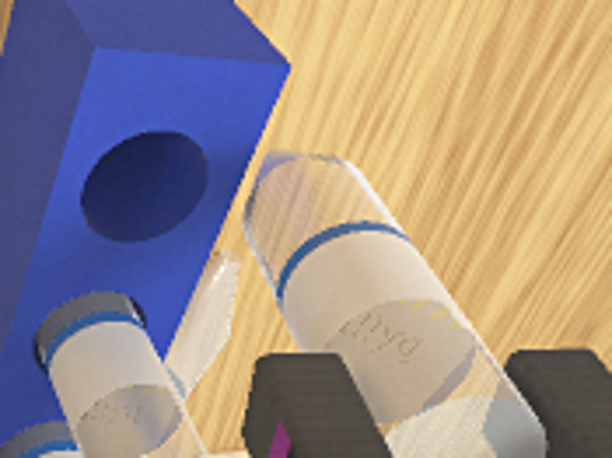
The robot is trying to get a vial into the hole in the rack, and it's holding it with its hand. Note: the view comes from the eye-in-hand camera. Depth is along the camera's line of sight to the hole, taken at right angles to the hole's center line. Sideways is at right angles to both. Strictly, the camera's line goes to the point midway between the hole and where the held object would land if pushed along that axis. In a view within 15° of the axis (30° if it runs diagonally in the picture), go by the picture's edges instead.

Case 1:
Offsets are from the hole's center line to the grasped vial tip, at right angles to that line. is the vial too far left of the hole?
no
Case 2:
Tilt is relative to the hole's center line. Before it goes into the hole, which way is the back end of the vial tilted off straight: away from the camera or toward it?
The back end is tilted 12° toward the camera.
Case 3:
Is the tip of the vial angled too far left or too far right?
Too far right
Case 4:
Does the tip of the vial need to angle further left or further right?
Further left
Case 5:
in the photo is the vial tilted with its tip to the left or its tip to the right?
right
